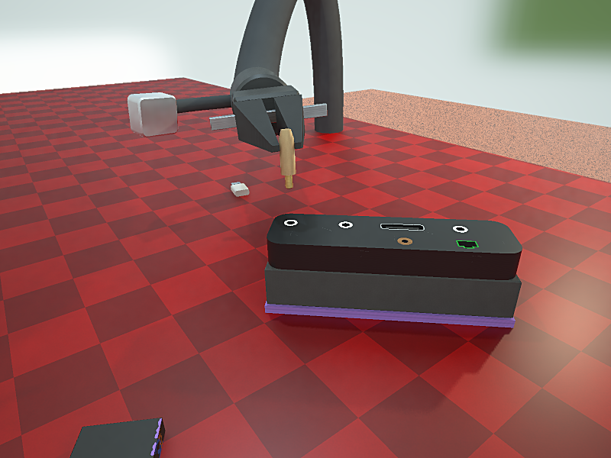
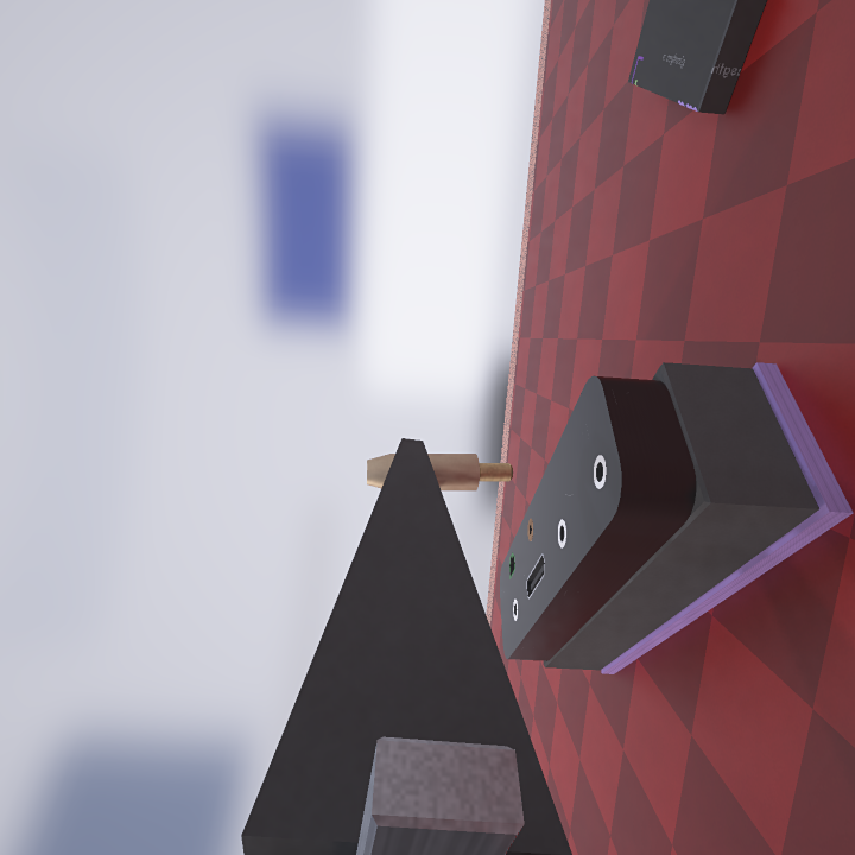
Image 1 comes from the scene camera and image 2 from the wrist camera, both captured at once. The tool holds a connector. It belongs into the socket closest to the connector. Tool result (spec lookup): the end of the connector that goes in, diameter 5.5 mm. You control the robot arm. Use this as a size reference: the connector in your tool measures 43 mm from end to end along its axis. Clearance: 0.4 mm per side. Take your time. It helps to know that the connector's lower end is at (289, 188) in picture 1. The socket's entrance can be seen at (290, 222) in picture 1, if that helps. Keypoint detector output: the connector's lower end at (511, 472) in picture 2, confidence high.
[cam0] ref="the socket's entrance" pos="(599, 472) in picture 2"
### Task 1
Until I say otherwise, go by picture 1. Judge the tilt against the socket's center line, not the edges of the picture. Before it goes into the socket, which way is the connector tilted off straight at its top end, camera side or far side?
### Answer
Far side
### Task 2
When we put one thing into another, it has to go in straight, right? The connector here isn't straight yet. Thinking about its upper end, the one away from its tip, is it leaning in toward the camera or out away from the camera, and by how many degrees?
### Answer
Out away from the camera, 6 degrees.
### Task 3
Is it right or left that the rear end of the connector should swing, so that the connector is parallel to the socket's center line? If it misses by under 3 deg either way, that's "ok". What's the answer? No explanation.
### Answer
ok
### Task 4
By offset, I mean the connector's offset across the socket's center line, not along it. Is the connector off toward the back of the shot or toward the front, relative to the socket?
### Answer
Toward the back
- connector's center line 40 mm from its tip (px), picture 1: (286, 133)
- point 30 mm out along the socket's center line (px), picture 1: (289, 186)
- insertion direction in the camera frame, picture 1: [0.01, 0.90, 0.45]
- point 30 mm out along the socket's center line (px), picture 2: (502, 466)
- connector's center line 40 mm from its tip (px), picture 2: (377, 472)
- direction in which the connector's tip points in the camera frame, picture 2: [0.99, 0.01, 0.13]
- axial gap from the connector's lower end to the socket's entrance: 27.5 mm
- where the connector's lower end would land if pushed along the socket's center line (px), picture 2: (601, 477)
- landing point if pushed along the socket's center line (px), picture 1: (290, 221)
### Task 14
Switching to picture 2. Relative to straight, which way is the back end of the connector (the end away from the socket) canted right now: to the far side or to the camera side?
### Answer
Camera side
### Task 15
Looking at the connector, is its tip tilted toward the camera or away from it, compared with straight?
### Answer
away
